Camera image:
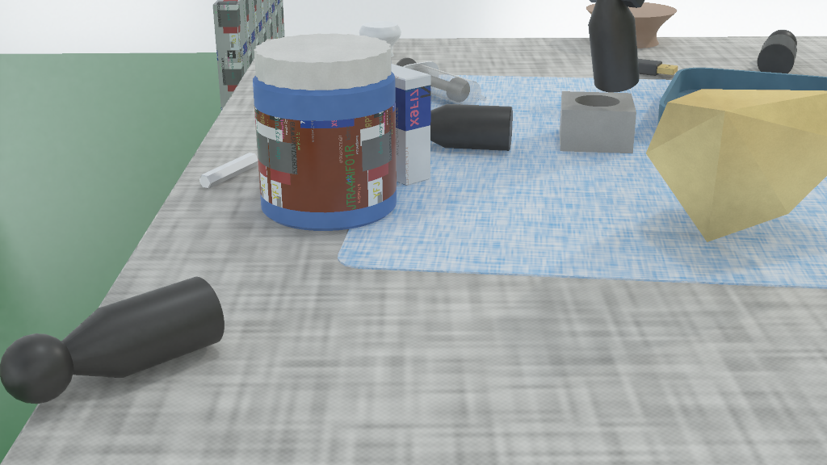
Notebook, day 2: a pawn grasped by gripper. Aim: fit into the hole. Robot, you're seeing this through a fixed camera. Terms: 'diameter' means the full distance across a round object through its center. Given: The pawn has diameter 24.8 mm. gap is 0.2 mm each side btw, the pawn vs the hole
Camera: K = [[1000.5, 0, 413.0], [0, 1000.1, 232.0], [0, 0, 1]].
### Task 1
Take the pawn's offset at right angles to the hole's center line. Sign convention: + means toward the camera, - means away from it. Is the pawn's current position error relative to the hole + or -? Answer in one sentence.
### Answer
The error is +.

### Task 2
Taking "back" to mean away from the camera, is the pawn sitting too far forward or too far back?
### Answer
too far forward

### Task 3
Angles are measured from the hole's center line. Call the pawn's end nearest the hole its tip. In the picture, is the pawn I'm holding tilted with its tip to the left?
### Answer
No

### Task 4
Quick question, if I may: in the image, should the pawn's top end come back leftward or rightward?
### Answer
It should come back 8° rightward.

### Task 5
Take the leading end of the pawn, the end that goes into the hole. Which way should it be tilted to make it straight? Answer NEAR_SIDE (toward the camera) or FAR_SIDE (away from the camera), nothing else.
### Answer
NEAR_SIDE

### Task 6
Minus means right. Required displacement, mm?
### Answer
10 mm
